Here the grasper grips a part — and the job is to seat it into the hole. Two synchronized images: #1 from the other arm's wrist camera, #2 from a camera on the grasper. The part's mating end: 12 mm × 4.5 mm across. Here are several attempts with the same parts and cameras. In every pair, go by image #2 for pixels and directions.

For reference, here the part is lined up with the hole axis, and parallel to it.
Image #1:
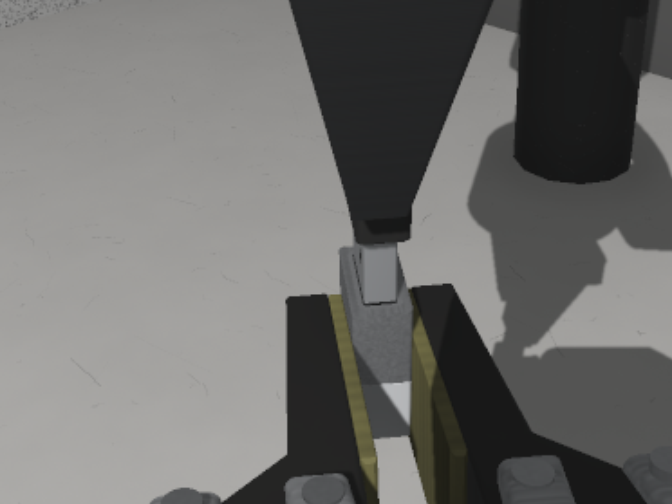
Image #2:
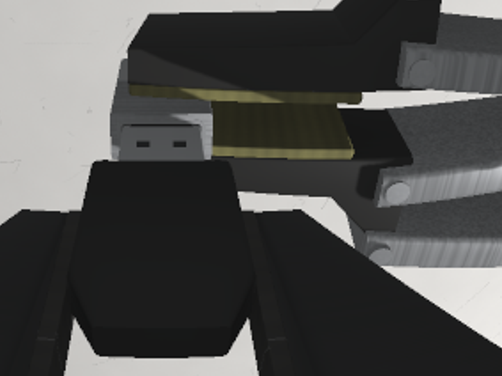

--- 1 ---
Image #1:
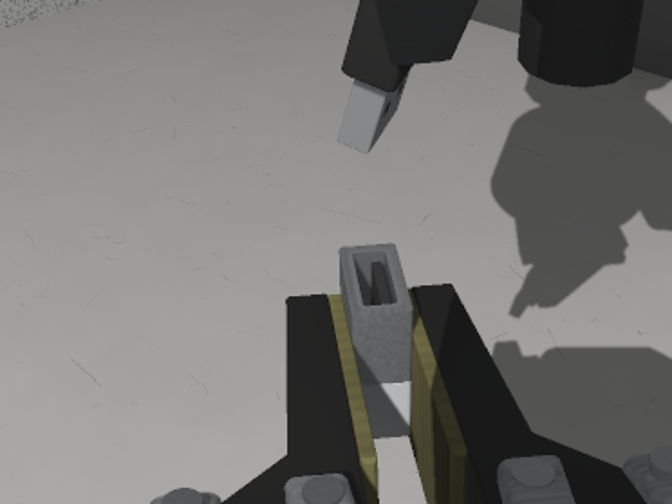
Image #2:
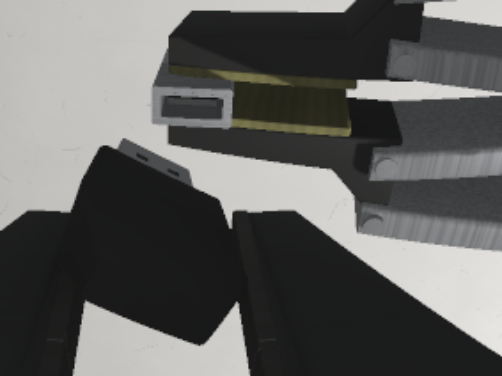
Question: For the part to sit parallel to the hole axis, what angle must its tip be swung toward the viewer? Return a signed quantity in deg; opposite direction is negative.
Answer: 15
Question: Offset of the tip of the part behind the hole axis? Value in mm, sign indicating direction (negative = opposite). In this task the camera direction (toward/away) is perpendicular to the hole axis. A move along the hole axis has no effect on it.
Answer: 1.1

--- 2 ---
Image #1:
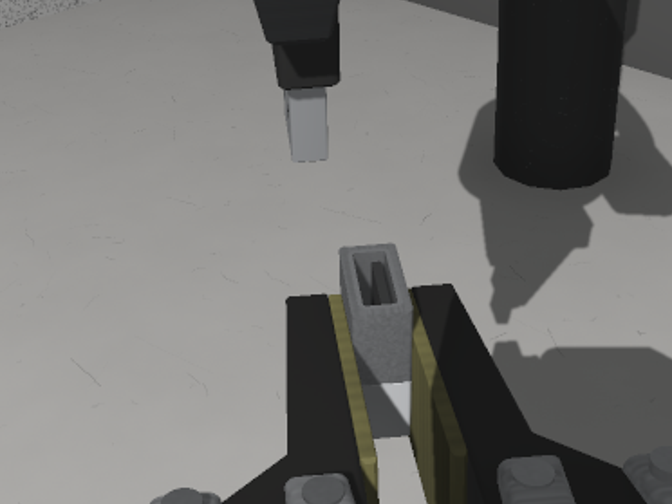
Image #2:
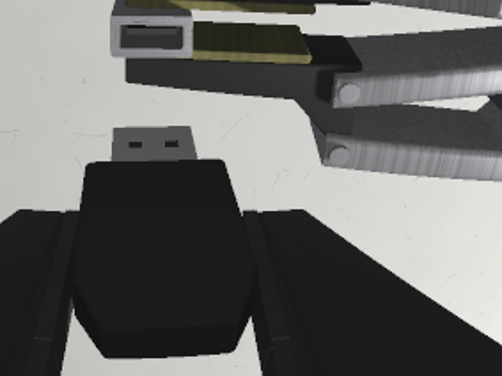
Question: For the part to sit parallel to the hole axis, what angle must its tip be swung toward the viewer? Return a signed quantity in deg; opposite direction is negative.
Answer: 0
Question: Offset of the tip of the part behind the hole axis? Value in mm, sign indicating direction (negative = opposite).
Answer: 8.8
